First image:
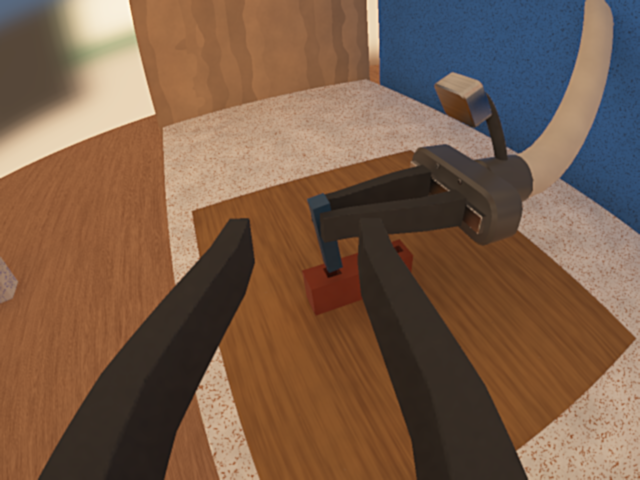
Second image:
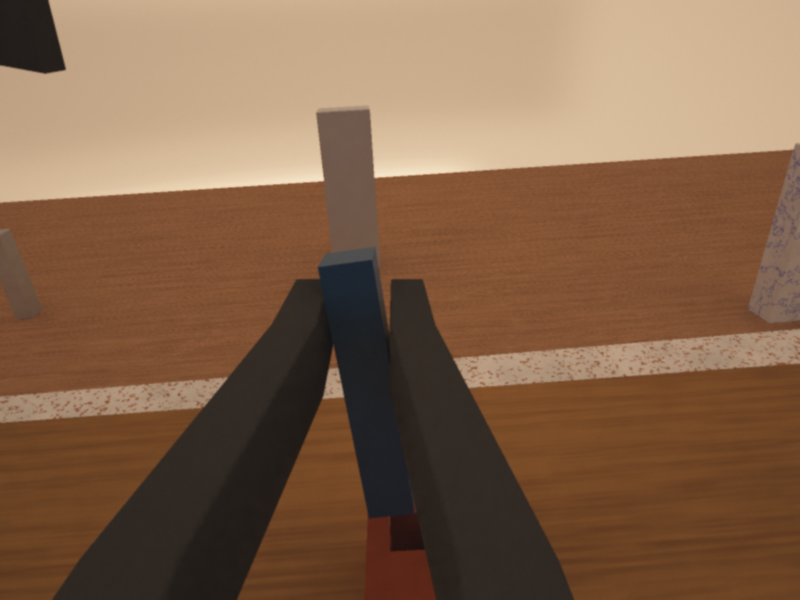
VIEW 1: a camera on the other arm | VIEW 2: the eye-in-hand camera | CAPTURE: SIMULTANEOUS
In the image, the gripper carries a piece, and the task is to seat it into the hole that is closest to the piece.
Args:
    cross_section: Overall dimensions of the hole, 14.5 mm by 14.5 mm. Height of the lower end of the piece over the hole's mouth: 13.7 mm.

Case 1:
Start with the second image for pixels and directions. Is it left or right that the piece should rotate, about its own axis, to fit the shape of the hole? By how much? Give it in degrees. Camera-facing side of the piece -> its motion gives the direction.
1° right
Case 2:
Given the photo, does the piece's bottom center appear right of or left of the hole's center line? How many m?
0.0057 m left
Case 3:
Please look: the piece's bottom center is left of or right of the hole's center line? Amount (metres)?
0.0057 m left
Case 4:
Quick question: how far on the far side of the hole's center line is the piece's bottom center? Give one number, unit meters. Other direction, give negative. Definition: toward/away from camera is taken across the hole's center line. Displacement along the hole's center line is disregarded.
0.0005
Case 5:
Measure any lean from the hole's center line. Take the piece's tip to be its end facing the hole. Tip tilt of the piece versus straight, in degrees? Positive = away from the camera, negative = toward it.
-7°
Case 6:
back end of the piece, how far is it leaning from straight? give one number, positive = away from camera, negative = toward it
+7°
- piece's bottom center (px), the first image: (333, 264)
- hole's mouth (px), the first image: (332, 271)
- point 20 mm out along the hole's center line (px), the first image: (330, 255)
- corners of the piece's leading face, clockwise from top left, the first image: (323, 262), (337, 256), (342, 267), (328, 272)
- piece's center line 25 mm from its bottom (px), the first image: (329, 247)
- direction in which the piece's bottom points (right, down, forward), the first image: [0.15, 0.67, 0.73]
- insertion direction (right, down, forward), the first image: [0.07, 0.77, 0.64]
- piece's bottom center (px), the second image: (392, 500)
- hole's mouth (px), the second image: (412, 531)
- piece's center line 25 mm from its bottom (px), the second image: (379, 432)
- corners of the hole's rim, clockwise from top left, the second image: (389, 514), (432, 511), (436, 549), (389, 551)
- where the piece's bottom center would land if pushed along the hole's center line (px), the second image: (394, 530)
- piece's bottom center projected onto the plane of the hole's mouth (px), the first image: (334, 275)
